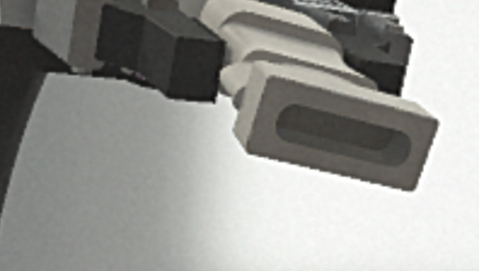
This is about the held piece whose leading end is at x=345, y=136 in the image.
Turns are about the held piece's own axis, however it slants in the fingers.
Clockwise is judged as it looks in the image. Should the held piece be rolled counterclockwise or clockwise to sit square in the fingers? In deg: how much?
7° counterclockwise
